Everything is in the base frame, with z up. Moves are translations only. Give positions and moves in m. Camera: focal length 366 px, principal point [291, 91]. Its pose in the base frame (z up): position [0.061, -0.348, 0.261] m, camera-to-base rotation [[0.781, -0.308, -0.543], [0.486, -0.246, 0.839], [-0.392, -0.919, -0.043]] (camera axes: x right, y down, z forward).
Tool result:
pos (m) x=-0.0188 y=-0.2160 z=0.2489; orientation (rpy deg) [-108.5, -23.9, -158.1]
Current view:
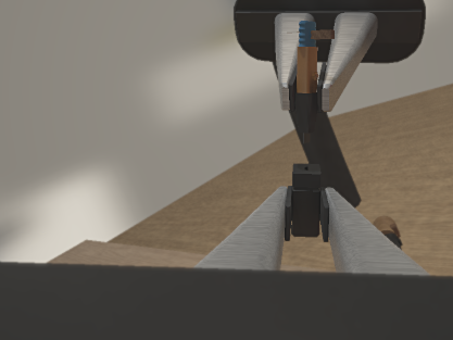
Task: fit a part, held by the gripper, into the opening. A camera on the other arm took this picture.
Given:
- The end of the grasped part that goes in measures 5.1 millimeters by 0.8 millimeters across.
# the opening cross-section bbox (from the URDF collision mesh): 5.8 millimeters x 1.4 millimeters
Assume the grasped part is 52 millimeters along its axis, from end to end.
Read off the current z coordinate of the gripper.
0.2489
